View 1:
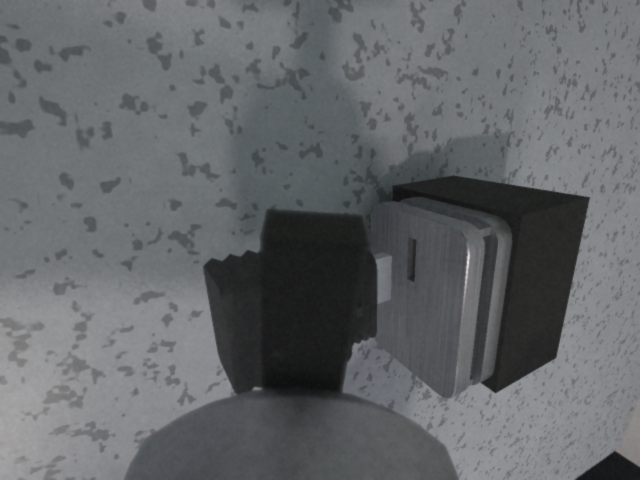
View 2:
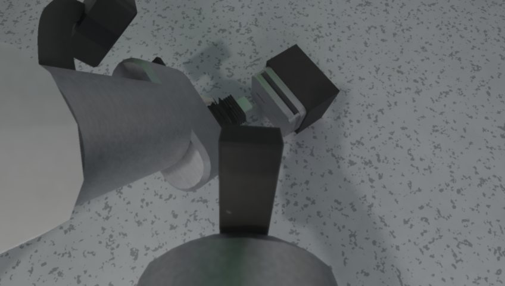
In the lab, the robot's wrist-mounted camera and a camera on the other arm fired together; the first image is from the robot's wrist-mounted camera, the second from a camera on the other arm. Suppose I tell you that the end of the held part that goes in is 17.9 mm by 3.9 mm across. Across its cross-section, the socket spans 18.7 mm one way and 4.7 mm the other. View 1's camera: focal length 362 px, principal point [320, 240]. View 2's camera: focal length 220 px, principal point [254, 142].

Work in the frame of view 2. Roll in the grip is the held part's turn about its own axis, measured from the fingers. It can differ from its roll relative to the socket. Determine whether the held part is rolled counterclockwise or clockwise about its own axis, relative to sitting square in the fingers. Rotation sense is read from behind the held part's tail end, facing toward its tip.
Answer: Counterclockwise
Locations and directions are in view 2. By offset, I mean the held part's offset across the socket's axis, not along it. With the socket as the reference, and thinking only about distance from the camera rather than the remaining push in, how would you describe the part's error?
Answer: Closer to the camera than the target
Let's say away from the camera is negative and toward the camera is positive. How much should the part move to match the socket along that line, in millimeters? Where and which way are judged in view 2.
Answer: -6.0 mm
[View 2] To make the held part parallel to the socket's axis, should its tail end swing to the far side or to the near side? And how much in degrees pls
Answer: 0 deg
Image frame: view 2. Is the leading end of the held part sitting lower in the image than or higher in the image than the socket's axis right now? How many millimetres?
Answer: 2.8 mm higher
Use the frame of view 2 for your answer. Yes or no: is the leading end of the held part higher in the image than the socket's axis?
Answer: Yes
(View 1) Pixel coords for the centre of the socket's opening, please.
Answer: [411, 259]
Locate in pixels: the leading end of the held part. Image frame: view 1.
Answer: [388, 275]
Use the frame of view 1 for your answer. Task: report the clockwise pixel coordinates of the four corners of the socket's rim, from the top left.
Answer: [408, 236], [416, 239], [414, 282], [406, 278]
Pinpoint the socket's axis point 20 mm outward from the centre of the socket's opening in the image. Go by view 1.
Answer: [371, 271]
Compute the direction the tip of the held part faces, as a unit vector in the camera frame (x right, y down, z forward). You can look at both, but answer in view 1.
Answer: [0.87, -0.20, 0.44]
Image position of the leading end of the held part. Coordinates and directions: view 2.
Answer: [248, 102]
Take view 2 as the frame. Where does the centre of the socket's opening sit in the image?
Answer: [260, 97]
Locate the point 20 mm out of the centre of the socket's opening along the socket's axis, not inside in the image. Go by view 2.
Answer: [246, 105]
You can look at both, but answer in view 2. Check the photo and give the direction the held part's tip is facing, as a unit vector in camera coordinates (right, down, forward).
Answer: [0.82, -0.55, 0.19]
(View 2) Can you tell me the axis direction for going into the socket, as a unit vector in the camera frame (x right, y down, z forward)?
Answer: [0.82, -0.54, 0.19]
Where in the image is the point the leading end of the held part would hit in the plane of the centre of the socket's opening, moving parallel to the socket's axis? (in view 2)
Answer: [260, 94]
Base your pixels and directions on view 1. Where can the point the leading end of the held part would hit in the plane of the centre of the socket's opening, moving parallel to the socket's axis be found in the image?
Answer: [423, 265]
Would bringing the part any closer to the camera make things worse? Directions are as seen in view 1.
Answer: Yes
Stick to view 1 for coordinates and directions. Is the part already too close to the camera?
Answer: Yes
